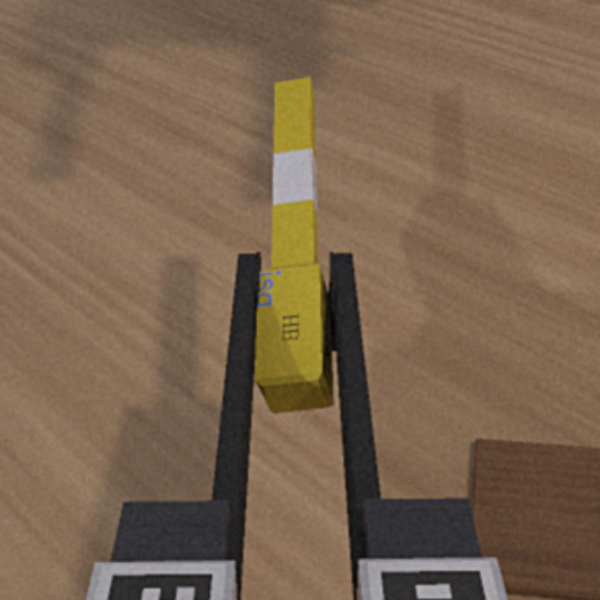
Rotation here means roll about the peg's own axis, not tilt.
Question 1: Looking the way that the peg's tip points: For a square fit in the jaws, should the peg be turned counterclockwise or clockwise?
clockwise
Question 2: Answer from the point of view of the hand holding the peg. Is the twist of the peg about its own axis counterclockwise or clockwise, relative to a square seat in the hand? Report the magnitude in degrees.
counterclockwise, 12 degrees
